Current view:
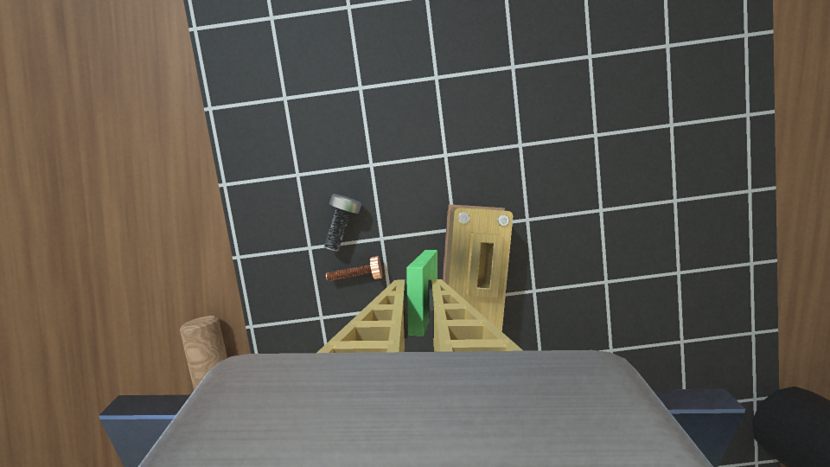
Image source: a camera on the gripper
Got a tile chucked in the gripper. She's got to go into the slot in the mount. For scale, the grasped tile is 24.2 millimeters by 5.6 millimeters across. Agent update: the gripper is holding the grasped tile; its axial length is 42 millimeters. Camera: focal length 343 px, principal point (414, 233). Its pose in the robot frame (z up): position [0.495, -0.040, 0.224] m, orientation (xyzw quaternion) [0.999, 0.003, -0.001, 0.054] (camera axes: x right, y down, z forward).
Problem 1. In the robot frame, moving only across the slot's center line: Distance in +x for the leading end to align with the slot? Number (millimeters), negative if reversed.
31.7

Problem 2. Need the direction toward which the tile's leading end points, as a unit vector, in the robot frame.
[0.18, -0.01, -0.98]

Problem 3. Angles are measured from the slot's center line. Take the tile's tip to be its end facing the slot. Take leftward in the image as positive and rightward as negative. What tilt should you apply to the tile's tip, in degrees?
10°

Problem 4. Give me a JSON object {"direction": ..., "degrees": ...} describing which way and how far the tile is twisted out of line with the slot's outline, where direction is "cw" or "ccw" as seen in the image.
{"direction": "ccw", "degrees": 4}

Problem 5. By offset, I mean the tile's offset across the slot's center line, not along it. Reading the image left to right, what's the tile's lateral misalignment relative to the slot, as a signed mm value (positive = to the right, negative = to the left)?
-31.7 mm

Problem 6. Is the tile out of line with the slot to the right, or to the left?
left

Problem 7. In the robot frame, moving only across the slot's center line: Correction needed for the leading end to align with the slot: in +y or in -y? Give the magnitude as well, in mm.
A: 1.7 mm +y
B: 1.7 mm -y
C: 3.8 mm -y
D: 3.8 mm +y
B

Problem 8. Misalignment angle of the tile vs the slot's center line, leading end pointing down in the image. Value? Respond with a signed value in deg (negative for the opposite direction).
1

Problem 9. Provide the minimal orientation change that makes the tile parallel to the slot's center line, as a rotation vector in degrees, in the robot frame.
[0, 10, 0]

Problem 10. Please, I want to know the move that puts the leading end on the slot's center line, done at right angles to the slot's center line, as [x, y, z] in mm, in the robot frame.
[31.7, -1.7, 0.0]

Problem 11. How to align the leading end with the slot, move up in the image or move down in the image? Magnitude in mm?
1.9 mm down

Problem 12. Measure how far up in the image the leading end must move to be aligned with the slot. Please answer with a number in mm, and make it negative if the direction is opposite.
-1.9
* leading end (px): (431, 275)
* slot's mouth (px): (485, 265)
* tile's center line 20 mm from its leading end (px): (424, 286)
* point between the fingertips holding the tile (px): (418, 293)
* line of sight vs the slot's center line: 16°
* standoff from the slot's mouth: 32.0 mm
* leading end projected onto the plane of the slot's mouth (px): (428, 262)
